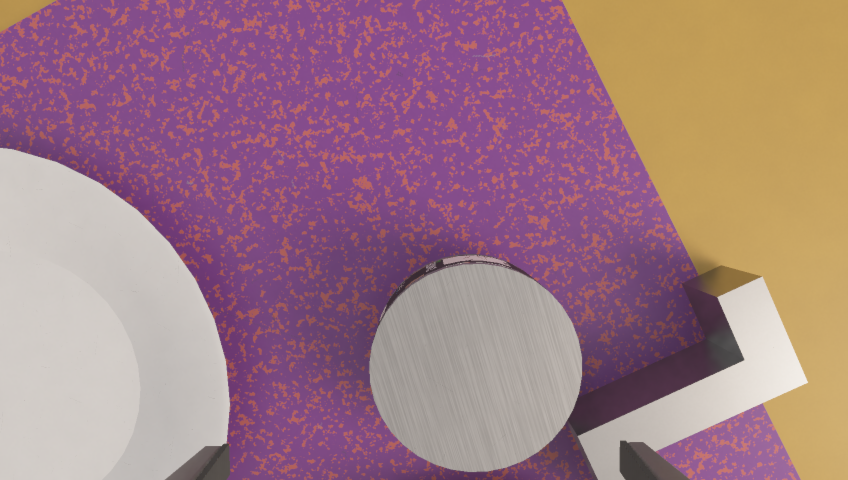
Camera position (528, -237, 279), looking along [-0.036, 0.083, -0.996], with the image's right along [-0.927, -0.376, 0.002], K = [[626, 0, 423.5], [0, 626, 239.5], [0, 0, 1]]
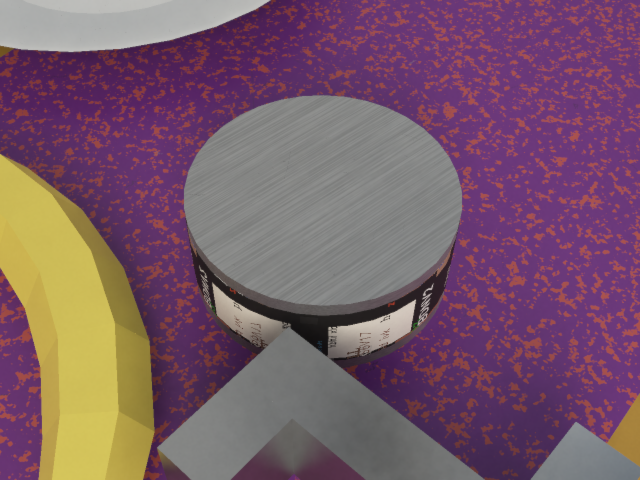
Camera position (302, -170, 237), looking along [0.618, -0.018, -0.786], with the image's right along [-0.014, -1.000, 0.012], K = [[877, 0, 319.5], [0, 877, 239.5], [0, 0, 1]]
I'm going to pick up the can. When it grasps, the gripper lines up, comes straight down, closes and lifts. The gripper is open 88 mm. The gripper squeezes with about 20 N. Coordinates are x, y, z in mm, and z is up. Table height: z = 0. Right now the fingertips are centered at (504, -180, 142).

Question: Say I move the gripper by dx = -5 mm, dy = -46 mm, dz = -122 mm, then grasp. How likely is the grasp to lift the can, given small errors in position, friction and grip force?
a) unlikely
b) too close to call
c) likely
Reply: a

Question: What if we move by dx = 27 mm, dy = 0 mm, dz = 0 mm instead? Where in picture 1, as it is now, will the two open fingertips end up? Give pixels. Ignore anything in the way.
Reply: (117, 415) and (509, 411)

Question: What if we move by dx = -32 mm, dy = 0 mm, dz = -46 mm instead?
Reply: (377, 430) and (669, 428)
